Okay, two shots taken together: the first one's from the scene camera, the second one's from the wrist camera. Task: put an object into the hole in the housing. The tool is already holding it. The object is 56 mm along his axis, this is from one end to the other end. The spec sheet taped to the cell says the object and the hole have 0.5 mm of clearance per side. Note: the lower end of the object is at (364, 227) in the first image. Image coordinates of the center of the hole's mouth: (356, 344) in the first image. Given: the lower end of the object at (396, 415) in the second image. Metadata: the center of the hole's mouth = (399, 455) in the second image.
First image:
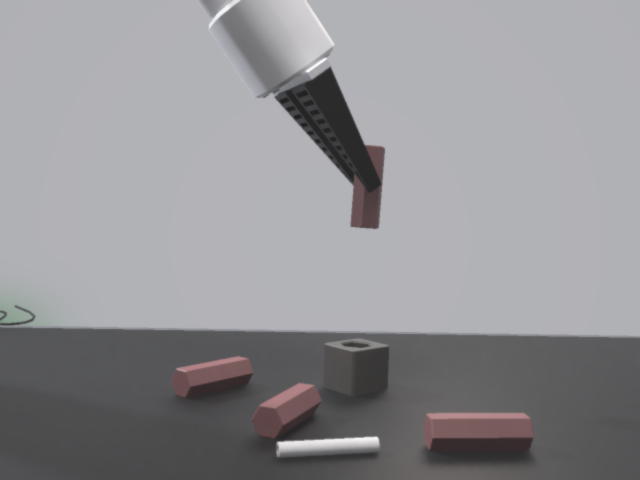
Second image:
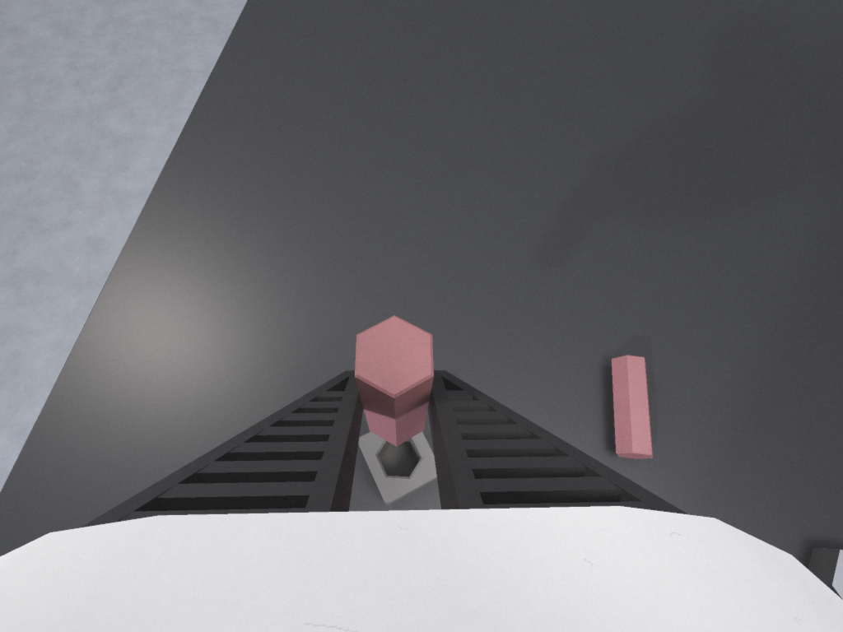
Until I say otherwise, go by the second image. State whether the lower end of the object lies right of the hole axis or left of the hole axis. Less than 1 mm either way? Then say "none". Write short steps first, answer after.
Tip at (396, 415), hole at (399, 455)
Gap along the axis ≈ 80.9 mm
Pushed straight in, it lands at (396, 449)
Its miss has a component of 3.4 px left
Scale that way ≈ 2.02 px/mm
Offset = 3.4 / 2.02 = 1.7 mm
So: left
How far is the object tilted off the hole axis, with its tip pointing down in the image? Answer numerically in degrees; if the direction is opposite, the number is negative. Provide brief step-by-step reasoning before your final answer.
Tip at (396, 415)
50 mm back along its center line: (394, 363)
If it were straight, that would be at (397, 373)
The difference has a component of 9.6 px up in the image
At about 3.98 px/mm, that's 9.6 / 3.98 = 2.4 mm
Its back end leans asin(2.4 / 50) = 3° that way, so its tip points down in the image
So: 3
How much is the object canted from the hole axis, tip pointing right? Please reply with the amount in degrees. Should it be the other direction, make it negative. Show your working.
Tip at (396, 415)
50 mm back along its center line: (394, 363)
If it were straight, that would be at (397, 373)
The difference has a component of 2.8 px left
At about 4.15 px/mm, that's 2.8 / 4.15 = 0.7 mm
Its back end leans asin(0.7 / 50) = 1° that way, so its tip points right
So: 1
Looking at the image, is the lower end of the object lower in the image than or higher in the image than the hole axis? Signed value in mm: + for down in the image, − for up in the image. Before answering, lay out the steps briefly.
Tip at (396, 415), hole at (399, 455)
Gap along the axis ≈ 80.9 mm
Pushed straight in, it lands at (396, 449)
Its miss has a component of 6.6 px up in the image
Scale that way ≈ 2.08 px/mm
Offset = 6.6 / 2.08 = 3.2 mm
So: -3.2
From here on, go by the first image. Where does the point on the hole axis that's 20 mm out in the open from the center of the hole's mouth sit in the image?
(357, 315)
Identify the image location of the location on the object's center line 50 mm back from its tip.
(370, 154)
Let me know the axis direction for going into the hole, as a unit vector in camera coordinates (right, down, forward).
[-0.03, 1.00, 0.08]
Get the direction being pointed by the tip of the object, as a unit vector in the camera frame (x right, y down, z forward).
[-0.07, 1.00, 0.05]
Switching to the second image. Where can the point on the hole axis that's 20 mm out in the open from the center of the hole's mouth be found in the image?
(399, 450)
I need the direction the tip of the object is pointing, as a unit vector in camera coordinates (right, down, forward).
[-0.04, 0.45, 0.89]
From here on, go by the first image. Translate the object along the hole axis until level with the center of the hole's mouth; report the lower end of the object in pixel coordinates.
(360, 343)
